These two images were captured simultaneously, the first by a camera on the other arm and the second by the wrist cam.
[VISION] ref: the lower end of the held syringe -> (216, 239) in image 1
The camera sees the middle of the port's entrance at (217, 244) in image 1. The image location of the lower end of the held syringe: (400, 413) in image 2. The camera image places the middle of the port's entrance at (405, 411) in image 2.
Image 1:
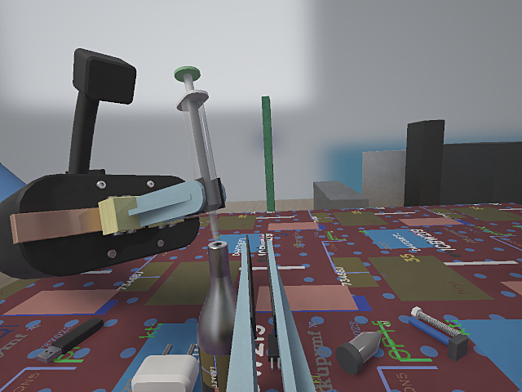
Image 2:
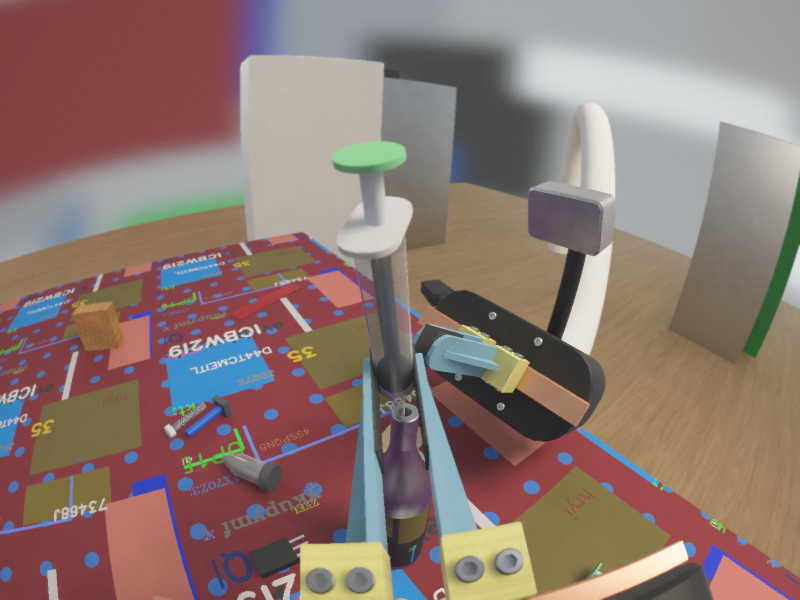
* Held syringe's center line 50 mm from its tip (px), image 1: (200, 146)
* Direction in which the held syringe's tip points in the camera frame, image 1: [0.19, 0.98, -0.06]
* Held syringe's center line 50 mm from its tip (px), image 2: (386, 310)
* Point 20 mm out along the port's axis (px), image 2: (408, 368)
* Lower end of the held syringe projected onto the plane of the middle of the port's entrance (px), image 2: (399, 416)
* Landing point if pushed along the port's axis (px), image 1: (217, 242)
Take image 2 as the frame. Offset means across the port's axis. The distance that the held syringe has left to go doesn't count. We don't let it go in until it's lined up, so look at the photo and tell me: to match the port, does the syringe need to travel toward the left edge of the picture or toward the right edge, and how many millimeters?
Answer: Toward the right edge, 1.7 mm
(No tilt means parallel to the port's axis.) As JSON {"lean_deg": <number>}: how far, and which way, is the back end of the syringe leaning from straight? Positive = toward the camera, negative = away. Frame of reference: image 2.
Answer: {"lean_deg": 15}
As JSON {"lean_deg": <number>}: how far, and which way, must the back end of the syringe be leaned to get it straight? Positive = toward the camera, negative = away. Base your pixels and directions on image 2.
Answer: {"lean_deg": -15}
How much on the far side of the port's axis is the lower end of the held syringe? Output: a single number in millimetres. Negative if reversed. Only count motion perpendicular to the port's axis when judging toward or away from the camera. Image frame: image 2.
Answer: -2.5
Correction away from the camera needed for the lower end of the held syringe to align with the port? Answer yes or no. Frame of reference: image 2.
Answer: Yes
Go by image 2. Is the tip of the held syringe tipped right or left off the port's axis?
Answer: Right
